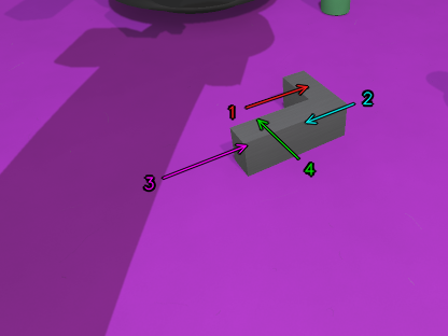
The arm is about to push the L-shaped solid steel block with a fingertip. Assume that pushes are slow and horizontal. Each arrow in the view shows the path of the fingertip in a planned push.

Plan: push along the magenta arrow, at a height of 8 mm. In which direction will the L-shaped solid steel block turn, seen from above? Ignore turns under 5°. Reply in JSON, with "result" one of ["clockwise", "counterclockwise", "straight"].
{"result": "straight"}
